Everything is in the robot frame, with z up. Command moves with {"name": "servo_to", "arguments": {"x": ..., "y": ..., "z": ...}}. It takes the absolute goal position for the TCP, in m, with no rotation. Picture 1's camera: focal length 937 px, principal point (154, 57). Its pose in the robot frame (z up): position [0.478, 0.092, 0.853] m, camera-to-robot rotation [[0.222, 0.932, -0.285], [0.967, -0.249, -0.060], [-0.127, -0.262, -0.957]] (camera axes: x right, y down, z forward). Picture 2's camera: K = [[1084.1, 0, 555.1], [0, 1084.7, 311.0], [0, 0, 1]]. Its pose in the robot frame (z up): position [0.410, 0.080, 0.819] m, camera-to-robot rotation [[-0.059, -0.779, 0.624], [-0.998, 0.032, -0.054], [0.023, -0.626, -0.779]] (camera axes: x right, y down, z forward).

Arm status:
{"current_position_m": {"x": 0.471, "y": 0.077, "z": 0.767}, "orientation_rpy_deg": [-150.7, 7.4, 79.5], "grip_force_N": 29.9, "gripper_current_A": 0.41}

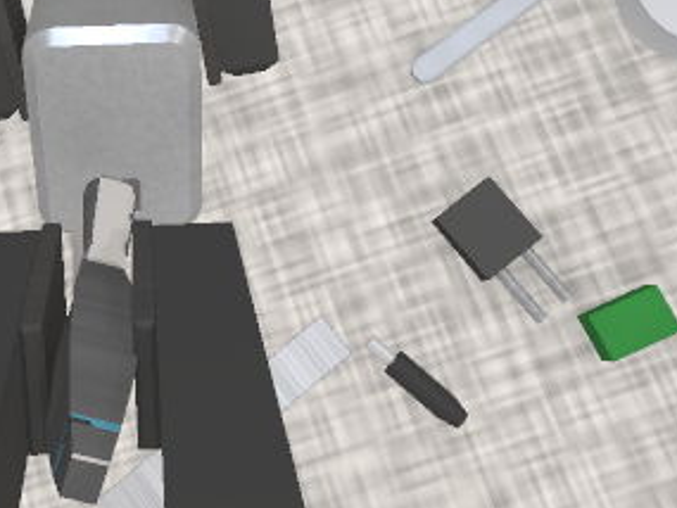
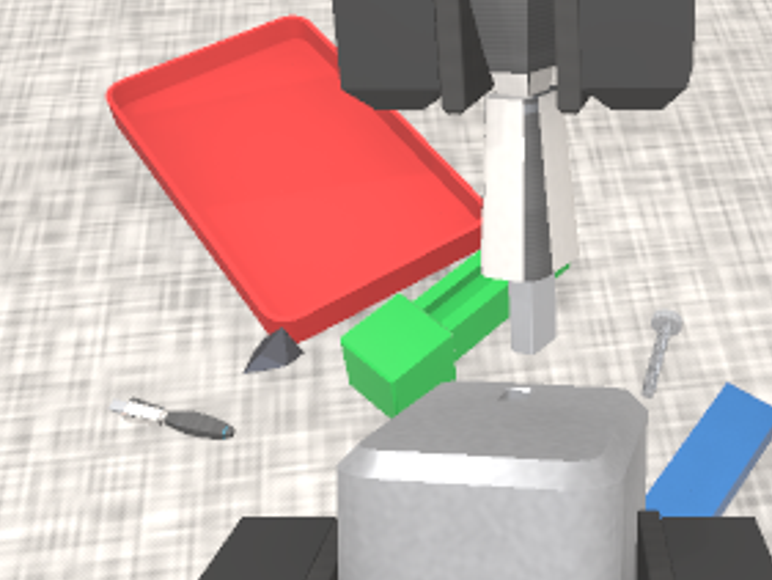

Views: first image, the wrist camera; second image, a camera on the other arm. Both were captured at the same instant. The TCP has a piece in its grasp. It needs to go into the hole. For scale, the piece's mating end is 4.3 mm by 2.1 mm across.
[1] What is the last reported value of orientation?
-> [-150.7, 7.4, 79.5]
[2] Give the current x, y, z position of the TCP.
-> {"x": 0.471, "y": 0.077, "z": 0.767}
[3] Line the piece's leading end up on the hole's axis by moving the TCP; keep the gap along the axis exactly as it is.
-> {"name": "servo_to", "arguments": {"x": 0.474, "y": 0.078, "z": 0.764}}
